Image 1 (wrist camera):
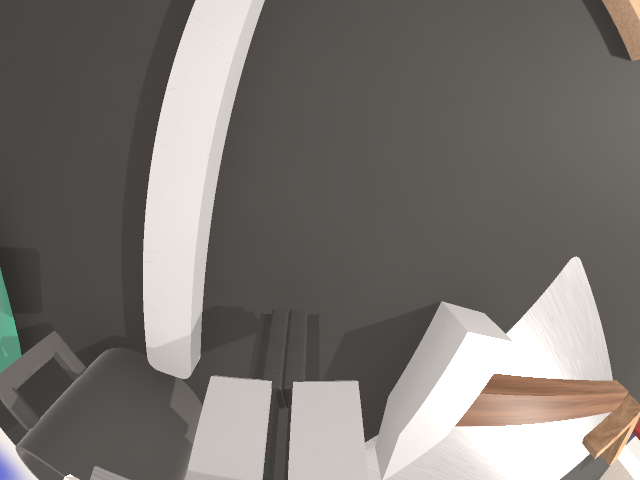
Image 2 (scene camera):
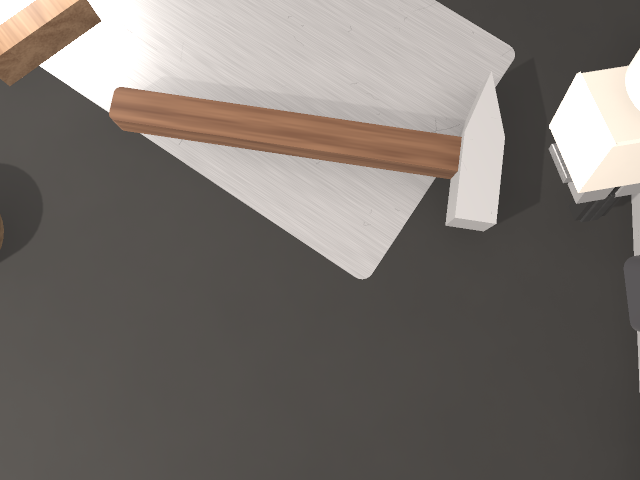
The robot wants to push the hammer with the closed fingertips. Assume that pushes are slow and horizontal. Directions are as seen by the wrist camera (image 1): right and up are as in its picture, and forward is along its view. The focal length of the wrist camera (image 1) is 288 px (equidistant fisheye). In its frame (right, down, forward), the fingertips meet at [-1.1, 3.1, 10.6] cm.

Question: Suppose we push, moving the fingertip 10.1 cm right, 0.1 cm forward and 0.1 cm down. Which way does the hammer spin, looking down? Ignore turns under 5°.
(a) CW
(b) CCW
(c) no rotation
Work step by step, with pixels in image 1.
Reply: The push goes from [290, 321] to [518, 310].
In image 1, it goes mostly right.
The center of mass is at [459, 396].
The push's line passes above the center of mass.
Pushing right, above the center of mass, turns it clockwise.
Answer: a
